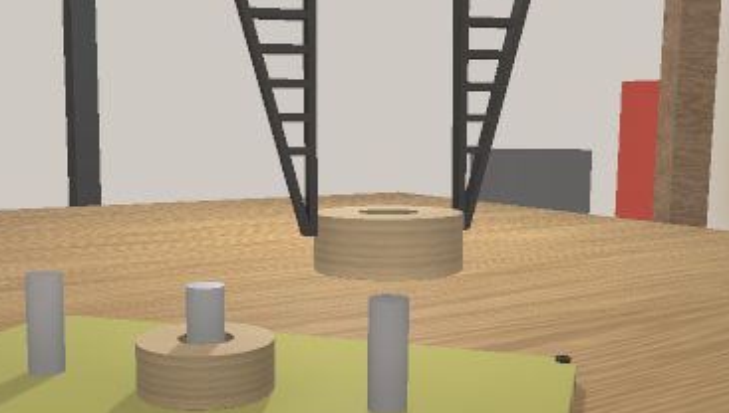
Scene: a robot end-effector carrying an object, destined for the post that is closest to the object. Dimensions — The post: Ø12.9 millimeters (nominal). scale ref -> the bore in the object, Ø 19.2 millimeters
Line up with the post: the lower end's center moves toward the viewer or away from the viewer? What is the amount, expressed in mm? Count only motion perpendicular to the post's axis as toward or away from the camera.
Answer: Unclear from this view: probably between 9.0 mm toward and 4.0 mm away. I'd look again from closer, or from another side.
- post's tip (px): (388, 298)
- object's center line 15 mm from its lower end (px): (388, 220)
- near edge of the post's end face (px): (388, 302)
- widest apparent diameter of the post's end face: 41 px
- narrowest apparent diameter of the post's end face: 8 px
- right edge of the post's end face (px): (409, 298)
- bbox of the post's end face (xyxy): [368, 294, 409, 302]
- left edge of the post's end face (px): (368, 297)
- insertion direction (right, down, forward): [-0.01, 0.99, 0.13]
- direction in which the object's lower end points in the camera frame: [0.00, 0.99, 0.12]
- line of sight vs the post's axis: 78°
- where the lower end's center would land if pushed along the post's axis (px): (387, 298)
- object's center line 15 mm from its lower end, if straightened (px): (388, 221)
